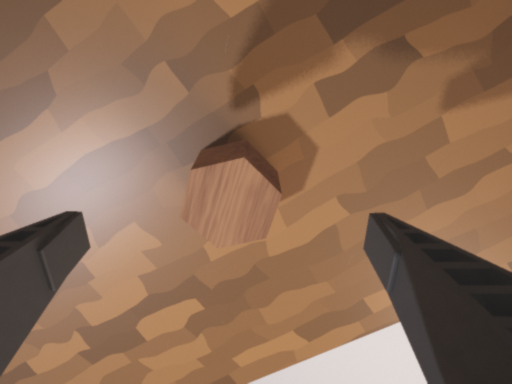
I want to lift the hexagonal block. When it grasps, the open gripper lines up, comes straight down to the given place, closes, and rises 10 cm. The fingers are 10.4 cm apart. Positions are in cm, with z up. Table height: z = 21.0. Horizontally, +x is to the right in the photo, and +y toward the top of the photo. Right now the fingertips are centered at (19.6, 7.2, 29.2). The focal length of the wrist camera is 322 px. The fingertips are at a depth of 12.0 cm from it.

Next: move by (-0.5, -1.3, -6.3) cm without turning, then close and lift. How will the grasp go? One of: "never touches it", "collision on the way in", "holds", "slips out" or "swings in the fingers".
holds

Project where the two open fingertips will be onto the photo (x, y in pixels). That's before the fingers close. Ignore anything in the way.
(136, 191) and (319, 192)

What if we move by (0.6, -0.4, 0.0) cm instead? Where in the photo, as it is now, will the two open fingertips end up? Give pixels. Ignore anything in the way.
(105, 239) and (380, 240)

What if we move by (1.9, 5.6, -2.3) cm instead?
(135, 65) and (418, 67)
